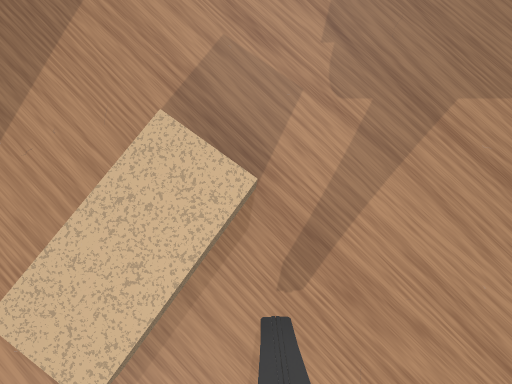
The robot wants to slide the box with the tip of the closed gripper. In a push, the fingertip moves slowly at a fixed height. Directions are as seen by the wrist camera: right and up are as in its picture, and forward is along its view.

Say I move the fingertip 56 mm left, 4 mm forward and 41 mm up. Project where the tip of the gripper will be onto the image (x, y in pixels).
[132, 214]

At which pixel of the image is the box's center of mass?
[139, 245]

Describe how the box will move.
It slides, and turns counterclockwise by about 30° (seen from above).

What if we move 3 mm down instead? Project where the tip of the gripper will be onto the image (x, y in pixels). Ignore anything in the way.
[275, 330]

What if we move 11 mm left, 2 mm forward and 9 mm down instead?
[246, 343]
